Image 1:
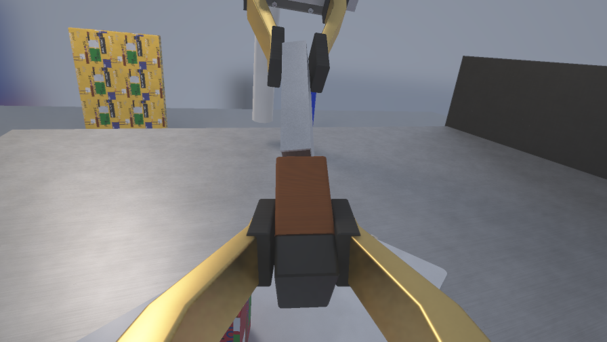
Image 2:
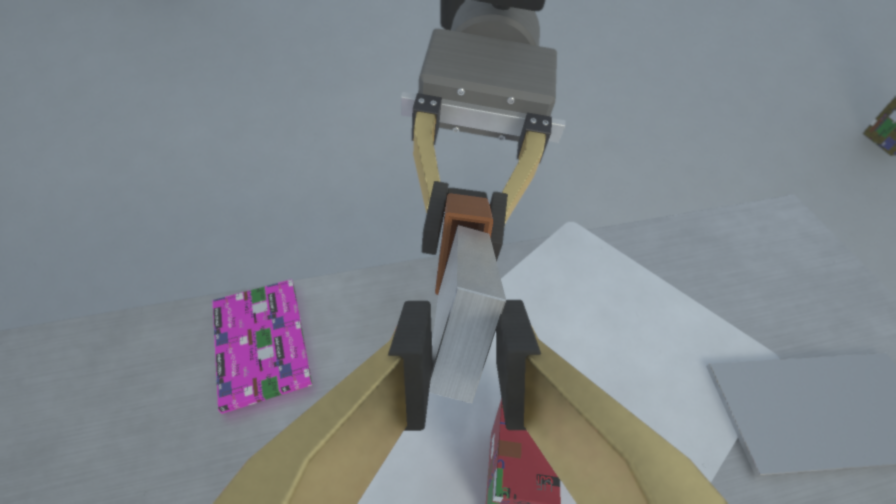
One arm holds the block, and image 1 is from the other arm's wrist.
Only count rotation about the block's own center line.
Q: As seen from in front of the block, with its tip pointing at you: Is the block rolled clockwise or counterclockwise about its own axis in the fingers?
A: counterclockwise
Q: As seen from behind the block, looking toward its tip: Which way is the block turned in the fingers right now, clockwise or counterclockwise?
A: clockwise
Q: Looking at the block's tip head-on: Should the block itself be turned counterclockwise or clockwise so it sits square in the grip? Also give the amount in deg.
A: clockwise, 17°
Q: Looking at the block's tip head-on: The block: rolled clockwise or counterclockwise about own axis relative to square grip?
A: counterclockwise
